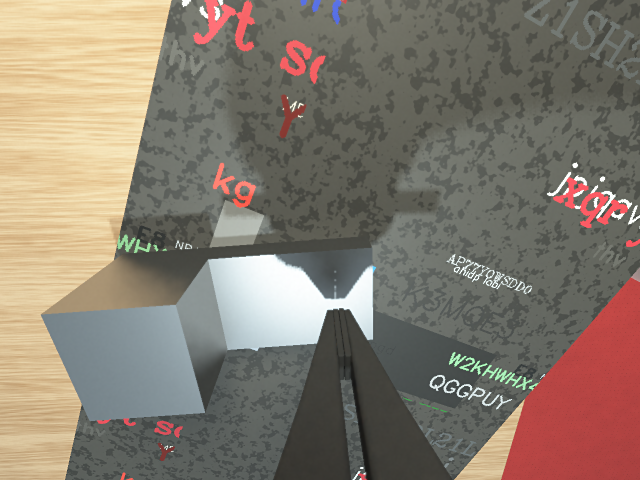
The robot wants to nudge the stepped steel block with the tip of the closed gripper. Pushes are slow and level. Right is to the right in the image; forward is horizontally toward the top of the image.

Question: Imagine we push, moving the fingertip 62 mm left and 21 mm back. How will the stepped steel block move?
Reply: It slides, and turns clockwise by about 10° (seen from above).

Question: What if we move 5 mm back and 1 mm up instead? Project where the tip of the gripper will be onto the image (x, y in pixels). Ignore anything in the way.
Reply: [338, 329]

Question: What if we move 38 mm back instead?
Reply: [336, 384]

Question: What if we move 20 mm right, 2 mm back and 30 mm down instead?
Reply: [371, 288]
